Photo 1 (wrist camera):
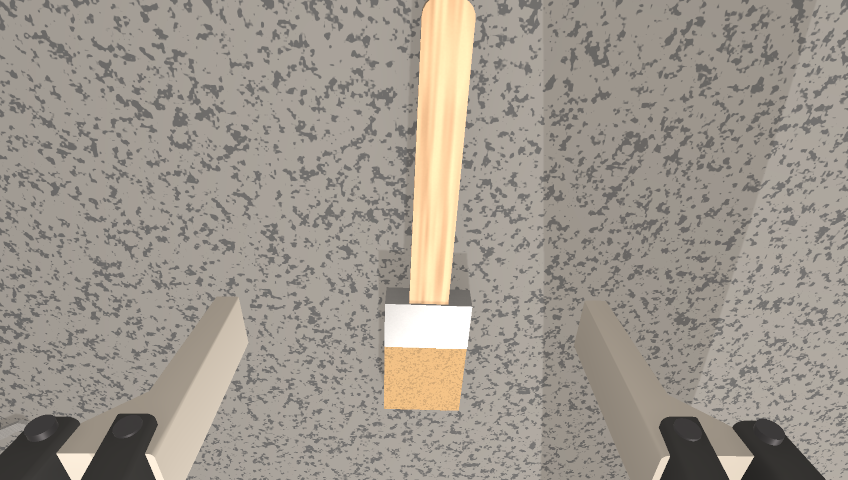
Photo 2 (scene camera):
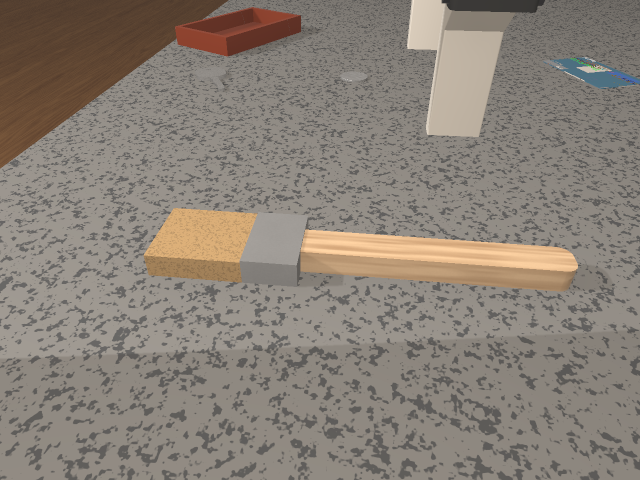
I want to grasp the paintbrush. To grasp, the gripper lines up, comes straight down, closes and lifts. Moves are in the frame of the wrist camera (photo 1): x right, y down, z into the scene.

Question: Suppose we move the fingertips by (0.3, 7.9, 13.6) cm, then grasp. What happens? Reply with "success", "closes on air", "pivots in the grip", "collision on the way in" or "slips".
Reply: closes on air

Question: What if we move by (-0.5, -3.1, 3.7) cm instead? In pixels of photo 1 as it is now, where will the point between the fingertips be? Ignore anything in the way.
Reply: (401, 212)

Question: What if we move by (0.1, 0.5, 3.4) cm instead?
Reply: (419, 320)
